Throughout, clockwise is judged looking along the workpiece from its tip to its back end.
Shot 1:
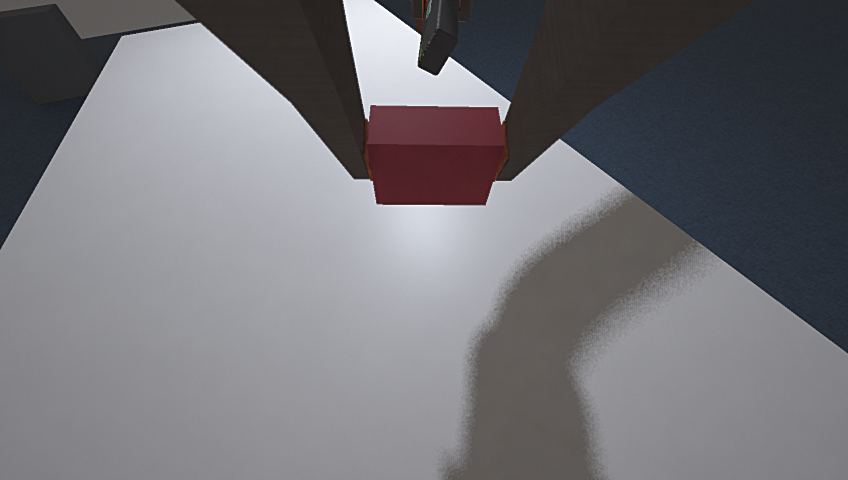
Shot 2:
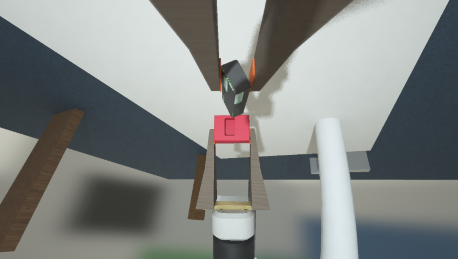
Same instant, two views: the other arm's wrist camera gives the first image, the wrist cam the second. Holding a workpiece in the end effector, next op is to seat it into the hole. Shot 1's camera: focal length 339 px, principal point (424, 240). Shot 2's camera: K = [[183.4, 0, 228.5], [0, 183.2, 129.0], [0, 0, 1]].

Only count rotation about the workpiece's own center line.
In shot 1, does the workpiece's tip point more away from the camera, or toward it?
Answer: toward
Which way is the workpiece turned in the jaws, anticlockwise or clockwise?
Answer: clockwise
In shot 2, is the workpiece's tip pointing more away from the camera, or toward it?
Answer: away
